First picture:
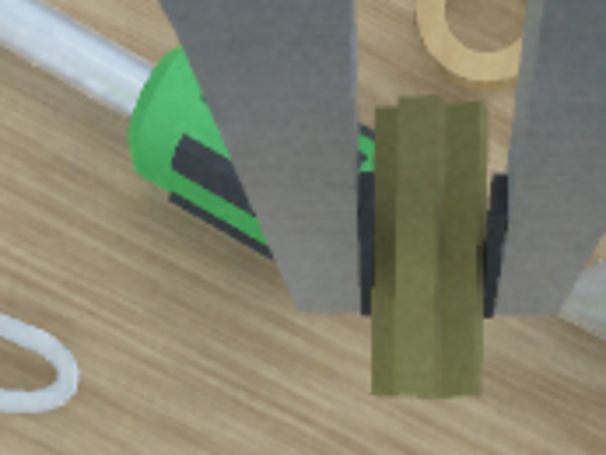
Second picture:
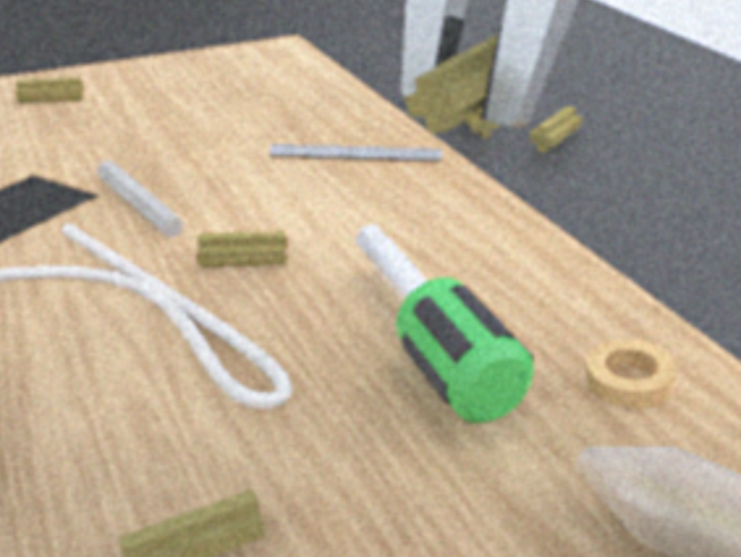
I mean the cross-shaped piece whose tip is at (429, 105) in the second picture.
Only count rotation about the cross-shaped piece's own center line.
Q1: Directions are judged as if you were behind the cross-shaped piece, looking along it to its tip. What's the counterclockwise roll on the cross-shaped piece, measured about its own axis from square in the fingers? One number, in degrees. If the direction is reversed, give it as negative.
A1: -15
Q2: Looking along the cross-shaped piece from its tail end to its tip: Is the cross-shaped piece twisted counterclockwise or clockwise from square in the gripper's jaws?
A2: clockwise
